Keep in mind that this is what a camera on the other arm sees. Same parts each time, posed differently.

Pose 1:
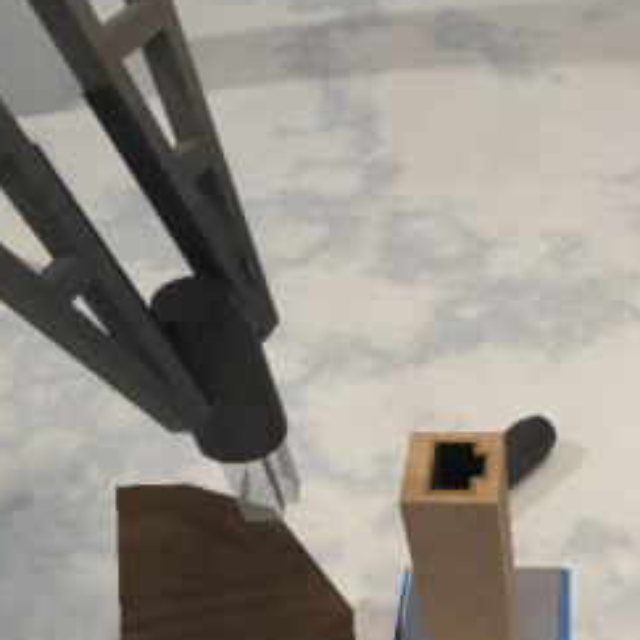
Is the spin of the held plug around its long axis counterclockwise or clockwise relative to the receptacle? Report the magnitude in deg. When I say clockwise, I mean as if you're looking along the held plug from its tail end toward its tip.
counterclockwise, 7°
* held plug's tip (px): (267, 496)

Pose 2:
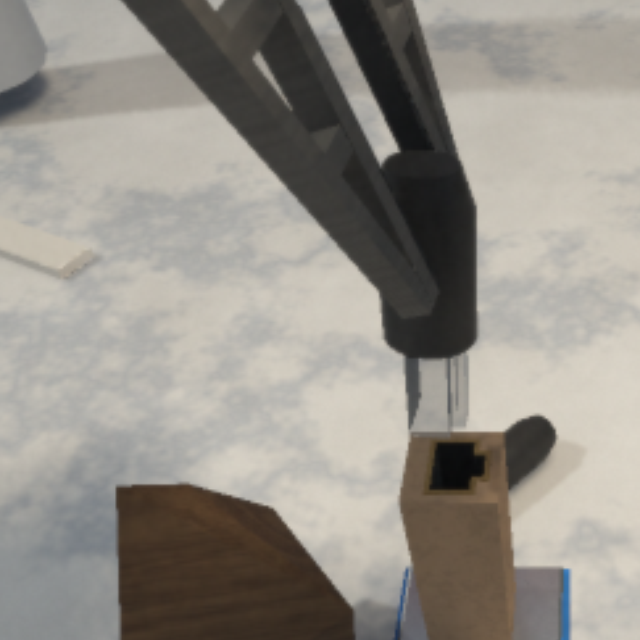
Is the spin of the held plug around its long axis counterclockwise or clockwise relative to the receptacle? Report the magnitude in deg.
clockwise, 2°
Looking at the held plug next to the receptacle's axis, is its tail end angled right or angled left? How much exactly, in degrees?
right, 5°
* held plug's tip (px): (434, 418)

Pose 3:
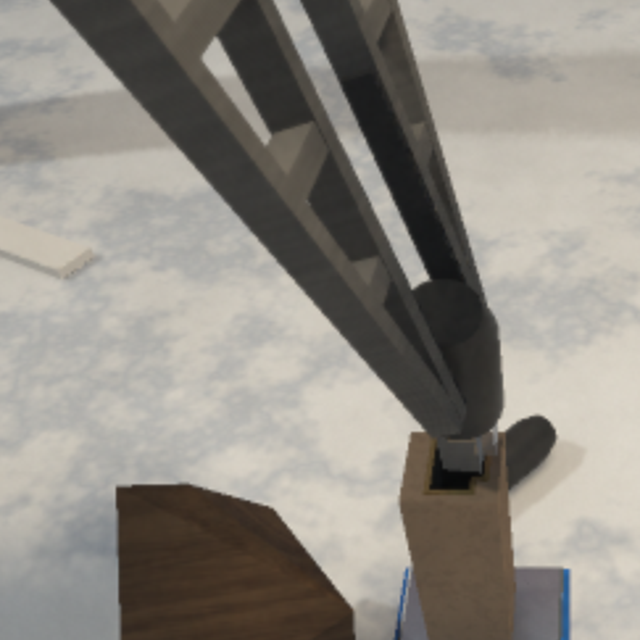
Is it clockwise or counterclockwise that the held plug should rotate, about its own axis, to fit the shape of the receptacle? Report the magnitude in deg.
counterclockwise, 3°
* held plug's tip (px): (466, 440)

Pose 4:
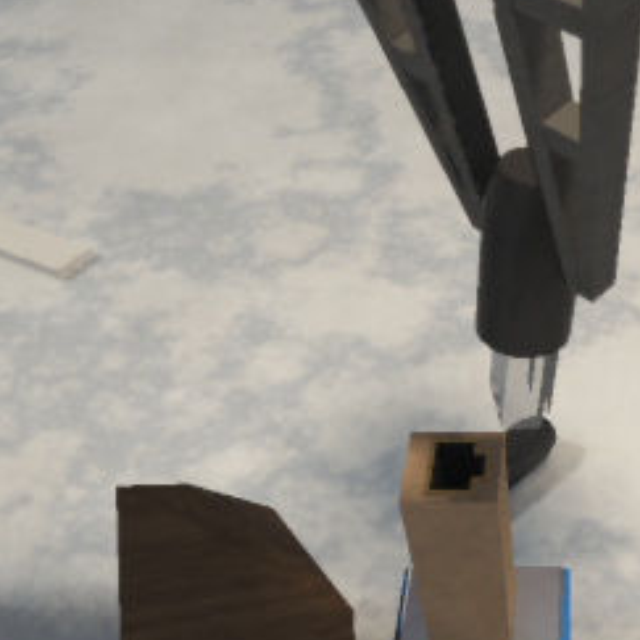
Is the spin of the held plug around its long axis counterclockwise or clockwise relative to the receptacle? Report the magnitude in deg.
counterclockwise, 14°
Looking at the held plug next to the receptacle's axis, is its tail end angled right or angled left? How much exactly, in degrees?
right, 7°
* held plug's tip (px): (514, 405)

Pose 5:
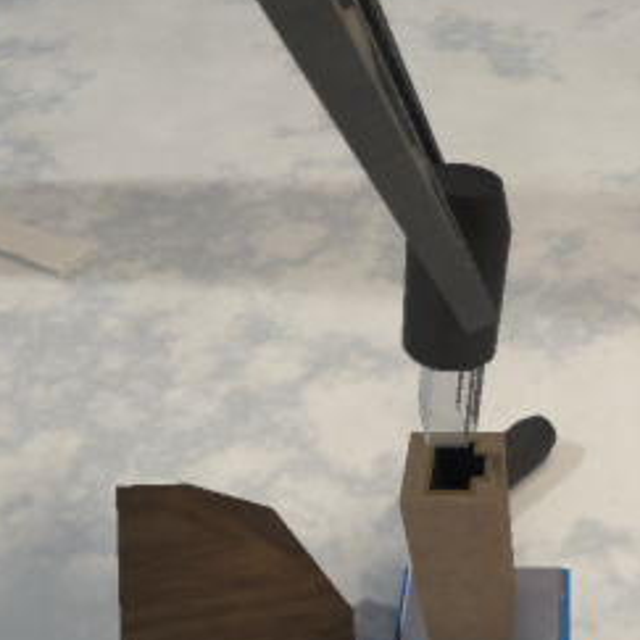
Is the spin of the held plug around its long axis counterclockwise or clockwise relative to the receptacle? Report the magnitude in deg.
counterclockwise, 14°
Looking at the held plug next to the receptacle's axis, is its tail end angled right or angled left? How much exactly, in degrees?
right, 11°
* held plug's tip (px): (441, 425)

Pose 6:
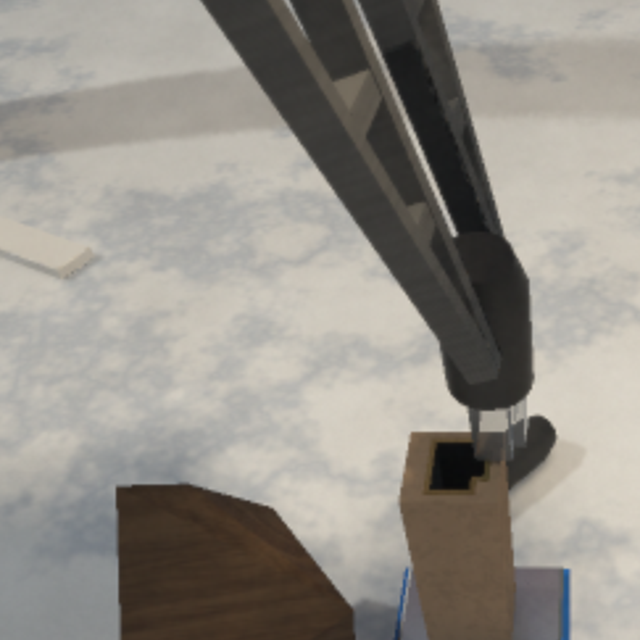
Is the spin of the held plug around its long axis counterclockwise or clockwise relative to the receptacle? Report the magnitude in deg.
clockwise, 2°
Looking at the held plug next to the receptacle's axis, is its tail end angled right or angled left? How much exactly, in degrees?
left, 1°
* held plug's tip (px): (496, 434)

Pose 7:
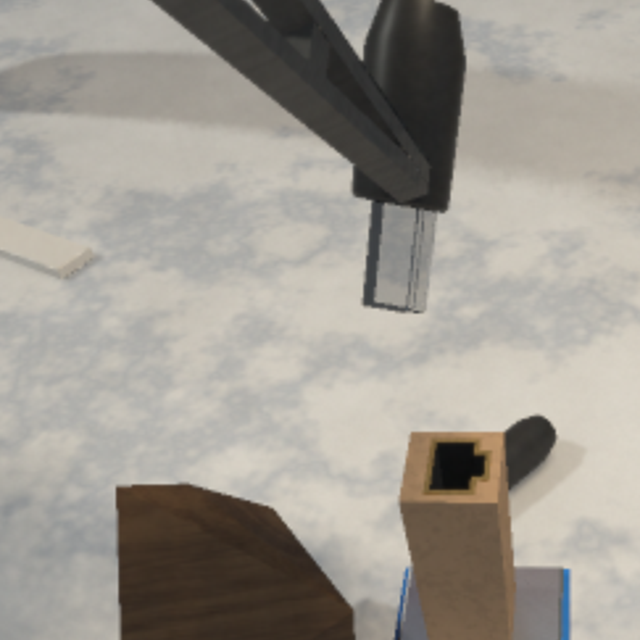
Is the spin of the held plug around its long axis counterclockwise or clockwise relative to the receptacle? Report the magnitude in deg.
0°
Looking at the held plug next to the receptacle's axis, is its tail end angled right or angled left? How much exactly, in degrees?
right, 16°
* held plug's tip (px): (389, 307)

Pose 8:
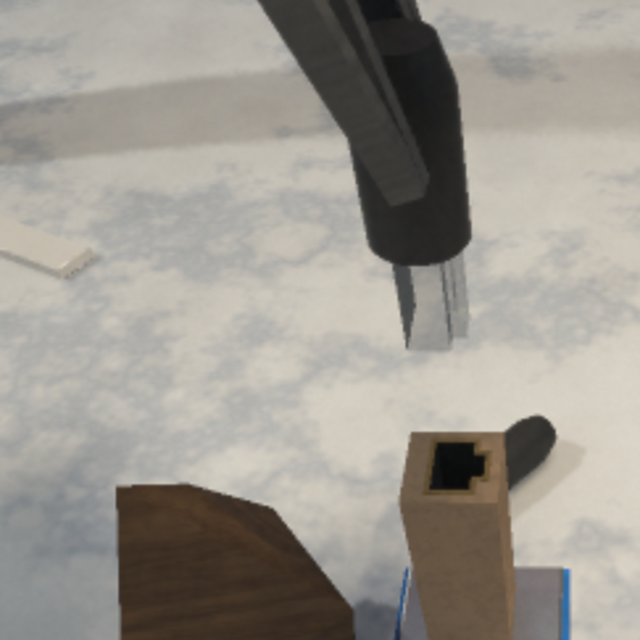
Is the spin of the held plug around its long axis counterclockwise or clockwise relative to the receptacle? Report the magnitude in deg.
0°
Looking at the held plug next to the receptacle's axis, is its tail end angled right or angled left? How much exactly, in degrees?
0°
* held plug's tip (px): (433, 329)
